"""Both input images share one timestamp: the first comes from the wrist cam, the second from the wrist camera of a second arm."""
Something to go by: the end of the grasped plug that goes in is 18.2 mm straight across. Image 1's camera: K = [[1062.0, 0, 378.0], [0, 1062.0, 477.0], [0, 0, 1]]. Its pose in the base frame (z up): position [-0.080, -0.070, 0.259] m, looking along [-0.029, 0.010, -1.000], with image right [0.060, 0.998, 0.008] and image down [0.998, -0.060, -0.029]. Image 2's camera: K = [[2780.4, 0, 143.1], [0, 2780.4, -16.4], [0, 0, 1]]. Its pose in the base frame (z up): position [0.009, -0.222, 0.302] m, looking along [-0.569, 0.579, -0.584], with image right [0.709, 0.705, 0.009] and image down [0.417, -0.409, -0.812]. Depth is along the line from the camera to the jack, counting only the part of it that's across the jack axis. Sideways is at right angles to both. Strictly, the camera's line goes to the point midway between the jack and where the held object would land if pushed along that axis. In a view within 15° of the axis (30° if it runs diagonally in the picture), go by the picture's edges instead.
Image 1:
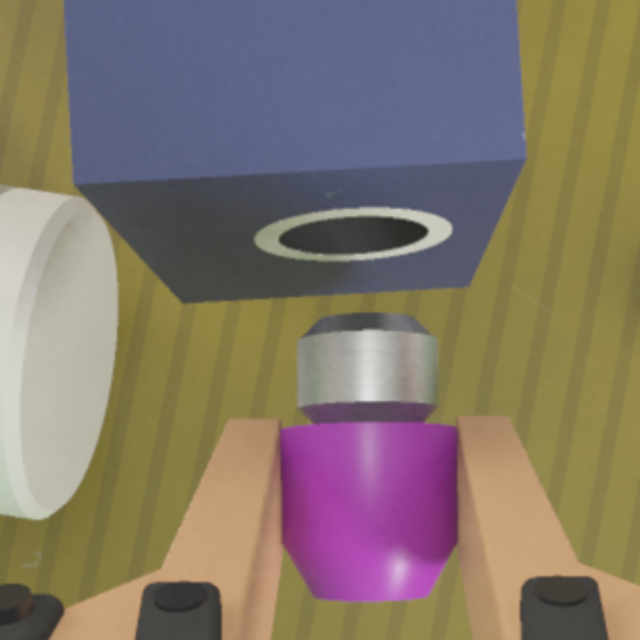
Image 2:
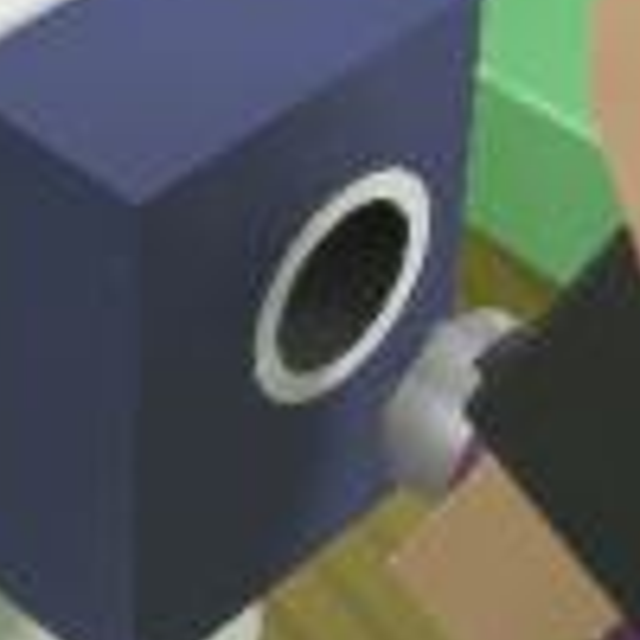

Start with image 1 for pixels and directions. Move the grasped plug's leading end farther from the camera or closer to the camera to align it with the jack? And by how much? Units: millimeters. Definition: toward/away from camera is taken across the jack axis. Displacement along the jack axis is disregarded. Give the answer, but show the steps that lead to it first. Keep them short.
Image 1: leading end at (367,321), jack at (353,236)
Image 2: leading end at (425,379), jack at (343,287)
Let g be the gap along the axis, d the offset away from image 1's camera, and s the offset to the right in image 1
s ≈ 1.1 mm
In image 1 it looks 10.8 mm out along the axis: 0.97 g + 0.25 d = 10.8
In image 2 it looks 3.1 mm across the axis (down is positive): 0.65 d - 0.76 s = 3.1
Solving: g = 9.6 mm, d = 6.1 mm
=> 6.1 mm closer
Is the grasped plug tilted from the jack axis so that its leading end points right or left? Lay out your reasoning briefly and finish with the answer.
Leading end at (367,321)
30 mm back along its center line: (370,553)
If it were straight, that would be at (381,552)
The difference has a component of 10.8 px left
At about 7.77 px/mm, that's 10.8 / 7.77 = 1.4 mm
Its back end leans asin(1.4 / 30) = 3° that way, so its leading end points right
=> right
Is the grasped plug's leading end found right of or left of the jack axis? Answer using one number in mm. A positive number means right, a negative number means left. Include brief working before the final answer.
Leading end at (367,321), jack at (353,236)
Gap along the axis ≈ 9.6 mm
Pushed straight in, it lands at (362,247)
Its miss has a component of 8.3 px right
Scale that way ≈ 7.88 px/mm
Offset = 8.3 / 7.88 = 1.1 mm
=> 1.1
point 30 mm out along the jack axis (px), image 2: (602,451)
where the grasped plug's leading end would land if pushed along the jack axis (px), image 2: (348,328)
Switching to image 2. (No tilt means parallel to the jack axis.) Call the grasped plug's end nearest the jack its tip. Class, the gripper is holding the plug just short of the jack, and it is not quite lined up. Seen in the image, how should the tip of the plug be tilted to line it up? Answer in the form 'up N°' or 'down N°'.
down 2°
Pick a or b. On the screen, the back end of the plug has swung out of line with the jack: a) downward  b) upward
a
